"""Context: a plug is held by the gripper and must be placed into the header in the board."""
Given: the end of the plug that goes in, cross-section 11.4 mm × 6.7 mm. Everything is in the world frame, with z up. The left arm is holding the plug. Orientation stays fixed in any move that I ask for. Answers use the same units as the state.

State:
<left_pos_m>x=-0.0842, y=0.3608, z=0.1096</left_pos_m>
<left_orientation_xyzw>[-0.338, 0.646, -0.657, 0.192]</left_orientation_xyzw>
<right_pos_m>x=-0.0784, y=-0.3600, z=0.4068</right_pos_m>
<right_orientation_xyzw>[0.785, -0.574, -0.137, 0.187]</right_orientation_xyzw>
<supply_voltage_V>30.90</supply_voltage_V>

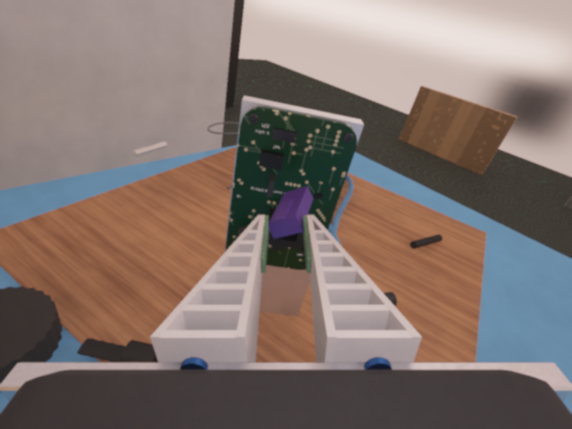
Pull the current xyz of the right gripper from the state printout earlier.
x=-0.0784, y=-0.3600, z=0.4068
